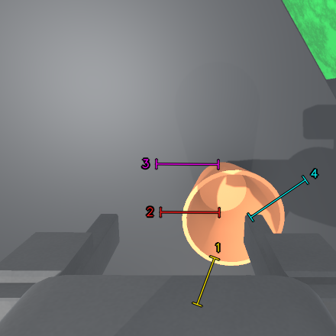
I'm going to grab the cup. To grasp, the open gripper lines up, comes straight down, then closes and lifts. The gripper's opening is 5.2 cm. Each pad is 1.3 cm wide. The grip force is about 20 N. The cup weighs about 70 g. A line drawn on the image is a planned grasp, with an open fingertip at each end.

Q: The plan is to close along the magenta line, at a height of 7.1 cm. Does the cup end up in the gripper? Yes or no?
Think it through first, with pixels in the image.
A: Open fingertips: [156, 164] and [218, 164]
Way in: a finger hits the cup at [221, 176].
Answer: No
